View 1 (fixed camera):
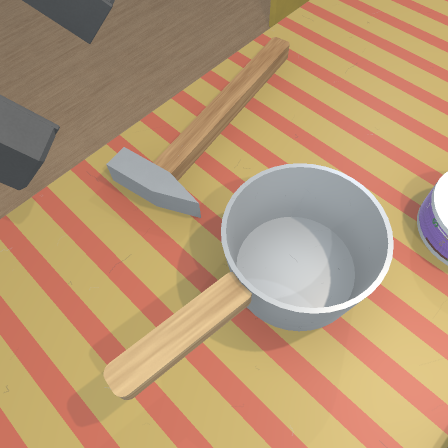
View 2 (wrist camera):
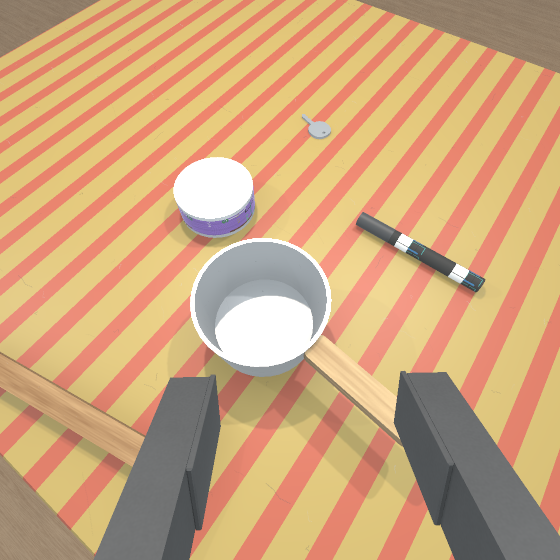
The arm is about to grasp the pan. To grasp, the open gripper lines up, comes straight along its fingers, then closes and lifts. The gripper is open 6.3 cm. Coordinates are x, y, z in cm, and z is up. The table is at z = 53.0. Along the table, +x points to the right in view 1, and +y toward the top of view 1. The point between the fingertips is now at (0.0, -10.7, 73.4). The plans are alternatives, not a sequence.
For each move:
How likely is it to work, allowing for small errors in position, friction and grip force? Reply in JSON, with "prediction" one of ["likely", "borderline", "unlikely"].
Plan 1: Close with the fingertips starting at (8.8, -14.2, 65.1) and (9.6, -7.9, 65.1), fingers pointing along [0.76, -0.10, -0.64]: {"prediction": "unlikely"}
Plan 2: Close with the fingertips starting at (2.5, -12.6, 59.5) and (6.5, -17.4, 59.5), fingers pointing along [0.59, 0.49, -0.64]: {"prediction": "borderline"}
